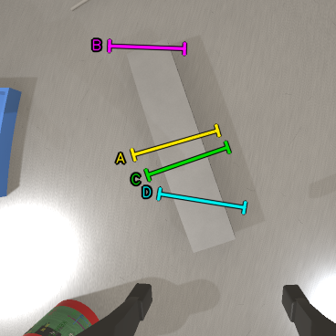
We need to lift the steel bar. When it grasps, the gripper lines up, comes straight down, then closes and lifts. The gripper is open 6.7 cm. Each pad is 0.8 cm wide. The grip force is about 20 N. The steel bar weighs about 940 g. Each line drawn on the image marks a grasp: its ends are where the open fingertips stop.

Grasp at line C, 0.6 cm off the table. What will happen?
It's held firmly, and lifts cleanly.
